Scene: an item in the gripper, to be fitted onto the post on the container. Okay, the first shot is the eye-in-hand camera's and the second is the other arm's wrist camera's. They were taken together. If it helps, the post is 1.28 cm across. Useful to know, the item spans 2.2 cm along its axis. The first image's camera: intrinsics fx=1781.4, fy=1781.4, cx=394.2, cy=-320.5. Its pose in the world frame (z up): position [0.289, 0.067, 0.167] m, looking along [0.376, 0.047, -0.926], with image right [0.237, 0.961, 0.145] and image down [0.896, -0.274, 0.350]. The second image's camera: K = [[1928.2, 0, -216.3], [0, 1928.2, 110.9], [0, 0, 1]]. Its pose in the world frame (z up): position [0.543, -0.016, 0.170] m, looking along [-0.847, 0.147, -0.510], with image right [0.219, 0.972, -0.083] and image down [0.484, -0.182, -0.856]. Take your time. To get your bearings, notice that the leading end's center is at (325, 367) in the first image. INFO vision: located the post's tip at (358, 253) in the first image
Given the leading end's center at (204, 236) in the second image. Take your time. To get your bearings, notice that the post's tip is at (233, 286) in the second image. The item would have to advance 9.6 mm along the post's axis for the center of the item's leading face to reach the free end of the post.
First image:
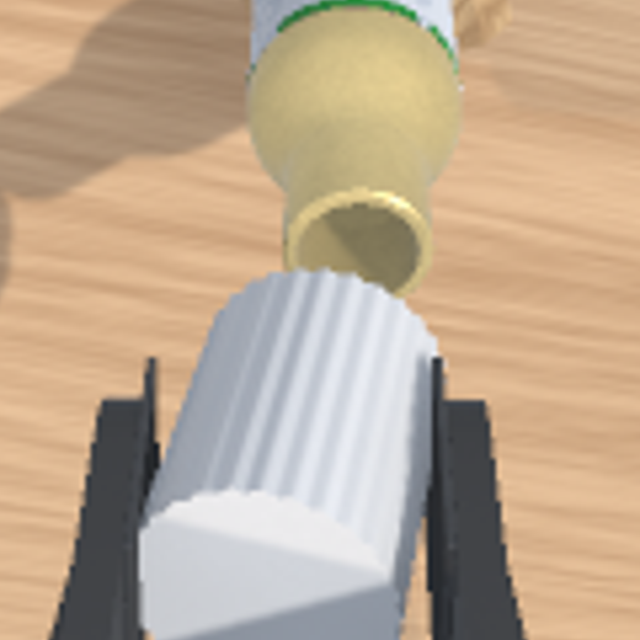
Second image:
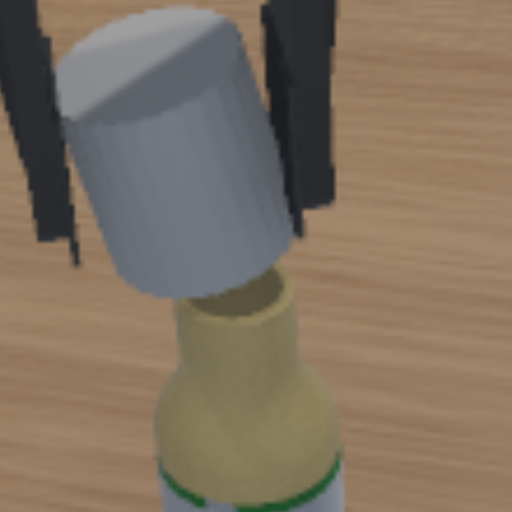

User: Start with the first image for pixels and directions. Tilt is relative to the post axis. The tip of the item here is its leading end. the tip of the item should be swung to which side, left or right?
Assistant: left
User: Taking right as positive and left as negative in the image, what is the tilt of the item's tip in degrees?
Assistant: 11°
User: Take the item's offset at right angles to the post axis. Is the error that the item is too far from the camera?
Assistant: Yes
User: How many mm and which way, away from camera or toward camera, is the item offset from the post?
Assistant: 3 mm away from the camera.
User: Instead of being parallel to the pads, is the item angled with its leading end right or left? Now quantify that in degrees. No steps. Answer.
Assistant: Right, 11 degrees
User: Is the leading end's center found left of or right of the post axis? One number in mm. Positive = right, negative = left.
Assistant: -3
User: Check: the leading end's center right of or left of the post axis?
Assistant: Left
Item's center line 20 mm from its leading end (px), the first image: (269, 573)
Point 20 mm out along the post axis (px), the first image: (362, 437)
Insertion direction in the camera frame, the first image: [-0.03, -0.38, 0.92]
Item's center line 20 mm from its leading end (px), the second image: (148, 81)
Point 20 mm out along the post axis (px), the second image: (219, 132)
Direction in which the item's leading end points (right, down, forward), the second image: [0.38, 0.79, 0.48]
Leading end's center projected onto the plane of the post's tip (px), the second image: (211, 308)
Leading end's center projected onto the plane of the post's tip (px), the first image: (325, 284)
